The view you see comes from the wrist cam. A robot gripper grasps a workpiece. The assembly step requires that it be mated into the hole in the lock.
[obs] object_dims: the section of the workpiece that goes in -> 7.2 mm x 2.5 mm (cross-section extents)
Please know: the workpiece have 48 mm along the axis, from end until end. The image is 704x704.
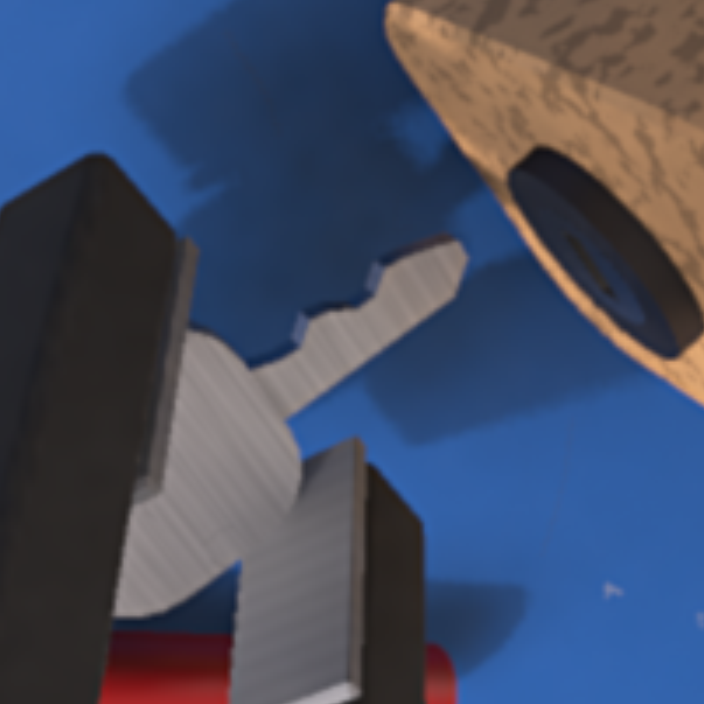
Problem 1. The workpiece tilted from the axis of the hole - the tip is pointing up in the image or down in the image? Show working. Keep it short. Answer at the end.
Tip at [456, 244]
30 mm back along its center line: [196, 434]
If it were straight, that would be at [216, 459]
The difference has a component of 30.9 px up in the image
At about 10.82 px/mm, that's 30.9 / 10.82 = 2.9 mm
Its tail end leans asin(2.9 / 30) = 6° that way, so its tip points down in the image
Final answer: Down
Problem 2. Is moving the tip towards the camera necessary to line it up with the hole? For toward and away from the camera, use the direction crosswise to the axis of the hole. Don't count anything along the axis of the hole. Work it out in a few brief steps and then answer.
Tip at [456, 244], hole at [591, 266]
Gap along the axis ≈ 5.3 mm
Pushed straight in, it lands at [498, 207]
Its miss has a component of 30.3 px away from the camera
Scale that way ≈ 2.24 px/mm
Offset = 30.3 / 2.24 = 13.5 mm
Final answer: Yes
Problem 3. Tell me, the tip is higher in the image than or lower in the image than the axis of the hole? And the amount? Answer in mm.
Higher, 9.4 mm
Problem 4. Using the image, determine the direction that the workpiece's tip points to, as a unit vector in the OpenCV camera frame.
[0.81, -0.59, 0.03]
